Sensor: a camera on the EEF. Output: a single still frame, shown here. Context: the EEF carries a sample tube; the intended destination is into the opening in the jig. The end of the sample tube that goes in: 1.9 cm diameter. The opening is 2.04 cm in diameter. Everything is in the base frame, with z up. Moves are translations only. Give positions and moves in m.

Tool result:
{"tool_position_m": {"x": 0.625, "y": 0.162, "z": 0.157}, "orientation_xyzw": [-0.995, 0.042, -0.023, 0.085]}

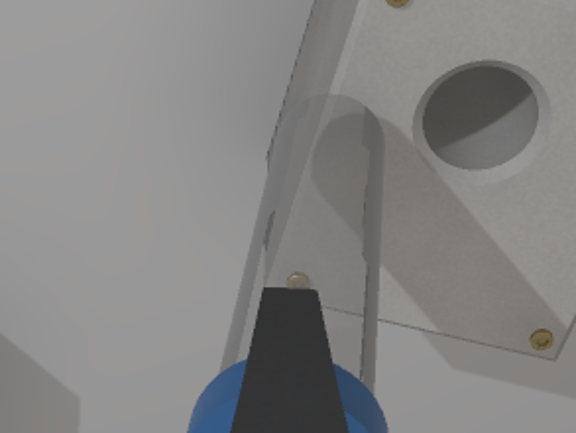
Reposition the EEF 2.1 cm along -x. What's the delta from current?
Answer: {"x": -0.021, "y": 0.000, "z": 0.000}
